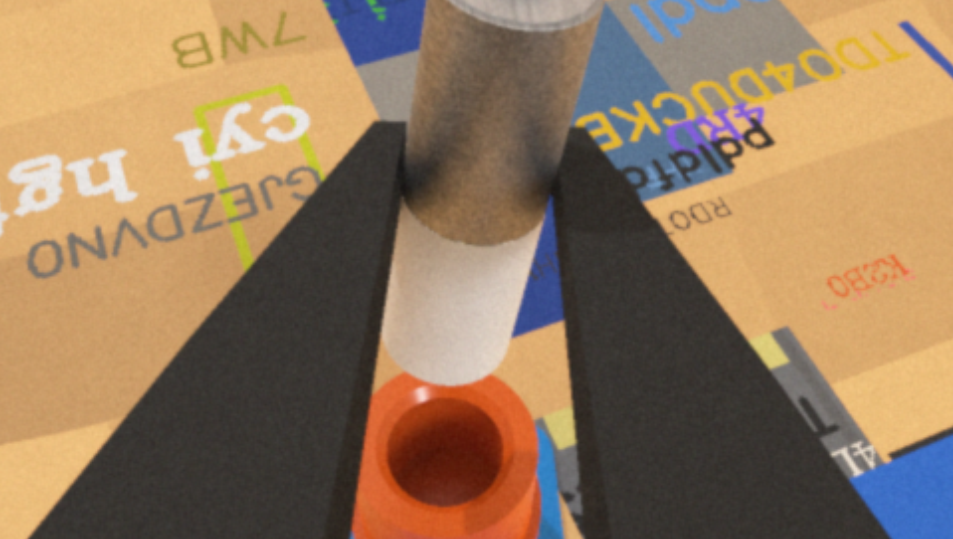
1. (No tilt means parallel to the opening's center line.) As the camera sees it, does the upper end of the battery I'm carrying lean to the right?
Yes

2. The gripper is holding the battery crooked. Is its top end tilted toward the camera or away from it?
away

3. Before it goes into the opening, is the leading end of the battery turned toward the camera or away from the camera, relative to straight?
toward

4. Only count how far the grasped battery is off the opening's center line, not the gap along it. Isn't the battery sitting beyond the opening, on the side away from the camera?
Yes

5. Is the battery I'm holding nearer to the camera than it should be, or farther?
It's farther than it should be.

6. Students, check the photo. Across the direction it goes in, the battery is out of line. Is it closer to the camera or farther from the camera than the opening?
Farther
